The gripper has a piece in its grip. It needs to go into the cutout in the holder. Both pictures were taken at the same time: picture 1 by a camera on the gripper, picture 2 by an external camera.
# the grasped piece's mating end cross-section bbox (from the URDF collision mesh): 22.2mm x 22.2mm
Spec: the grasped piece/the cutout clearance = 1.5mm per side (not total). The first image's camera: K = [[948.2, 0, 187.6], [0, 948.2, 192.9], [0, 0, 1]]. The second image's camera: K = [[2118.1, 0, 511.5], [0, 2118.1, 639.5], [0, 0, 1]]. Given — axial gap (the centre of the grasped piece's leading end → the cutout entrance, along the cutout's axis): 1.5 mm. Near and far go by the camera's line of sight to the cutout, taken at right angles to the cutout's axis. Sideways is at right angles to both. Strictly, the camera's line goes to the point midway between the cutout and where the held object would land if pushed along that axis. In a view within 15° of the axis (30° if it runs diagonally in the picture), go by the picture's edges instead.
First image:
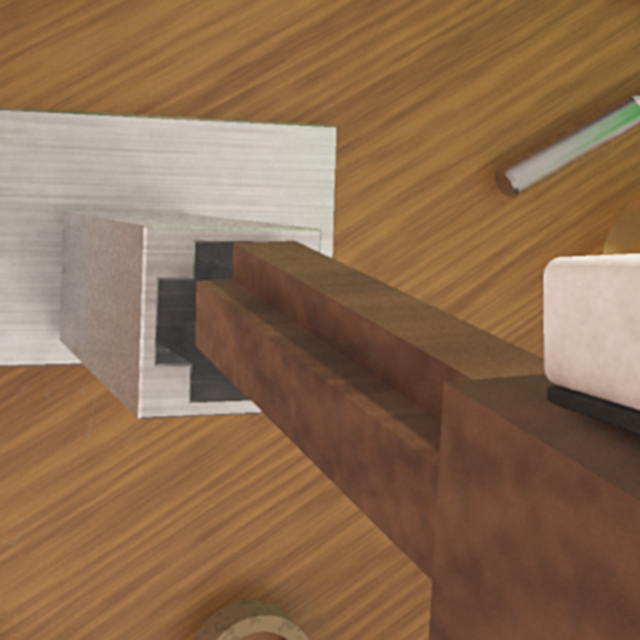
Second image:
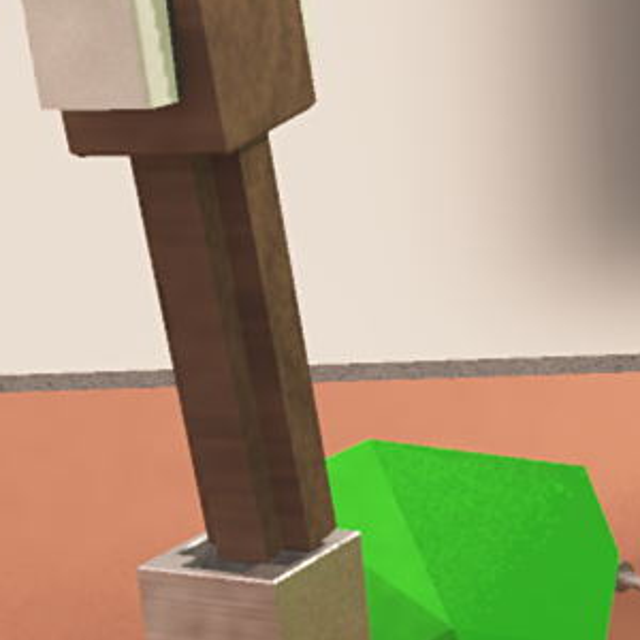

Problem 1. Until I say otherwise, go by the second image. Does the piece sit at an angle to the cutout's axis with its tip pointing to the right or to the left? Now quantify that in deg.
right, 4°
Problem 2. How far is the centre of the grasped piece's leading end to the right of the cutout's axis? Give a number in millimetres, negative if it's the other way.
4.6
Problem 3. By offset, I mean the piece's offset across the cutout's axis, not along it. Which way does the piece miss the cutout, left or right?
right
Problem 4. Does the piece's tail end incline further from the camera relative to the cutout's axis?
no
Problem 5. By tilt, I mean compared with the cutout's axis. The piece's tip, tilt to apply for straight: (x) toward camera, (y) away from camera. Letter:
x
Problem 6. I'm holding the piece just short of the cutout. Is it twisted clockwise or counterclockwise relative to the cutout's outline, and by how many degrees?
Counterclockwise, 3 degrees.
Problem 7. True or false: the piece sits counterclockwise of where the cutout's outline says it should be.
True.
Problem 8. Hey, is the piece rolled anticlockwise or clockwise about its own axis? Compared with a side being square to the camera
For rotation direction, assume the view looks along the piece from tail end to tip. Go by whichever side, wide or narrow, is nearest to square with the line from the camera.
clockwise
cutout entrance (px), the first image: (233, 321)
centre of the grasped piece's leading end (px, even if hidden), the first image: (260, 308)
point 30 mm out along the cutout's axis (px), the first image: (310, 353)
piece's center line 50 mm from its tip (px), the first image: (421, 422)
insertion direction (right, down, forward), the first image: [-0.29, -0.01, 0.96]
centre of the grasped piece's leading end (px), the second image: (273, 539)
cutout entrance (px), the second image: (249, 548)
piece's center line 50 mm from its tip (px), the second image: (225, 284)
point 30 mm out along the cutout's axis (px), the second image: (232, 393)
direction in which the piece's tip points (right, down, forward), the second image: [0.12, 0.88, 0.46]
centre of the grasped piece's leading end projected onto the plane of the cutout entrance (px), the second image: (274, 546)
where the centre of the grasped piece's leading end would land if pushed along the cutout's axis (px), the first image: (256, 306)
